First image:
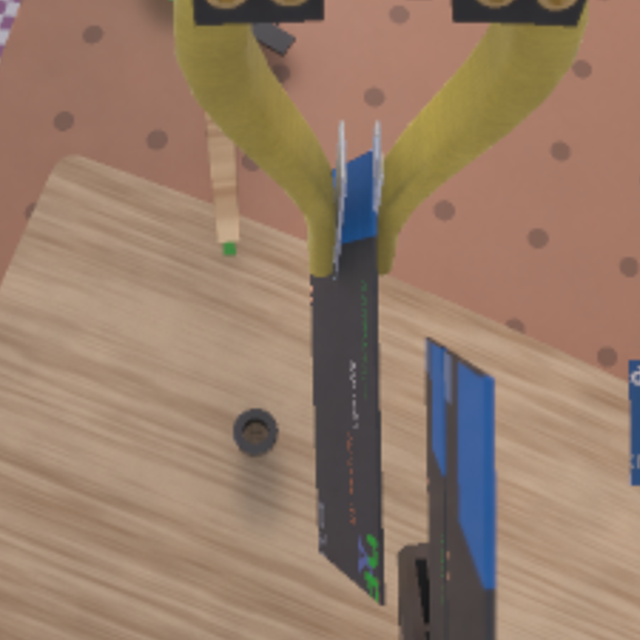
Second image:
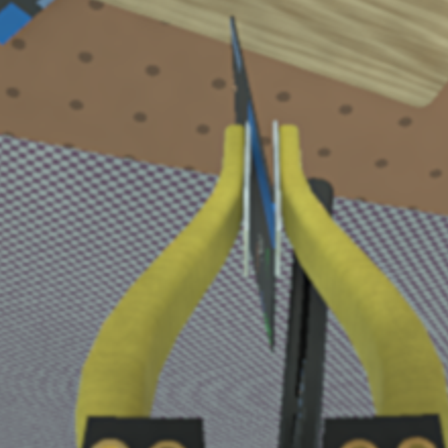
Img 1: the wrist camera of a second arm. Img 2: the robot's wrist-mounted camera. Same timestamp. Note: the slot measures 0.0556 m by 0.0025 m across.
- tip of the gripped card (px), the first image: (348, 576)
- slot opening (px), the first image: (425, 587)
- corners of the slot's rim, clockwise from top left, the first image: (414, 559), (425, 558), (437, 623), (424, 623)
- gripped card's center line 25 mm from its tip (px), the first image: (345, 460)
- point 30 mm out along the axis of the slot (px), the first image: (422, 441)
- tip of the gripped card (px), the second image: (255, 271)
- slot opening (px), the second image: (305, 309)
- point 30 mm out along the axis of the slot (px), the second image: (310, 266)
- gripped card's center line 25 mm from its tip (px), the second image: (254, 234)
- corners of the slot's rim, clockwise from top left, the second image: (306, 226), (314, 227), (303, 398), (294, 397)
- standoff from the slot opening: 0.2 mm
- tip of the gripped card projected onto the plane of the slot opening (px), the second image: (255, 271)
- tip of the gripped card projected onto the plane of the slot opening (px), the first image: (348, 577)
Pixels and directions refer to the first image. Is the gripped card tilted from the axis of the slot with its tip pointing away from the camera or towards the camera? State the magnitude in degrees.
0°
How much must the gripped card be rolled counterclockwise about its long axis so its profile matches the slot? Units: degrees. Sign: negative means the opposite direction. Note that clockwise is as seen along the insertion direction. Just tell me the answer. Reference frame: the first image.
-15
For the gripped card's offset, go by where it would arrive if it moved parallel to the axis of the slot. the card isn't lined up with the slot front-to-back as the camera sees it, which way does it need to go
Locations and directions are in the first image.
forward, toward the camera
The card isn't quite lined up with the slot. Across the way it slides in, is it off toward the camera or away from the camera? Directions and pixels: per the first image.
away
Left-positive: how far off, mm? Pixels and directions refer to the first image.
15.8 mm
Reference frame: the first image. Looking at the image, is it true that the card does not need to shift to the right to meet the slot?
No
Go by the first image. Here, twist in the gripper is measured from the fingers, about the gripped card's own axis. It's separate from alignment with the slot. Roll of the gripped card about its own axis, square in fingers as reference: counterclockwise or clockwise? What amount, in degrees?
10° counterclockwise
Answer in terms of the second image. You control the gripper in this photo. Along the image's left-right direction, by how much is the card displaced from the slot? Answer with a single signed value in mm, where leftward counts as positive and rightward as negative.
+15.4 mm
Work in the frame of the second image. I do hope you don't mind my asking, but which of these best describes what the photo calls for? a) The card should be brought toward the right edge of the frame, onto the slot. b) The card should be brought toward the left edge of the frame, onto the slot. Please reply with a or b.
a
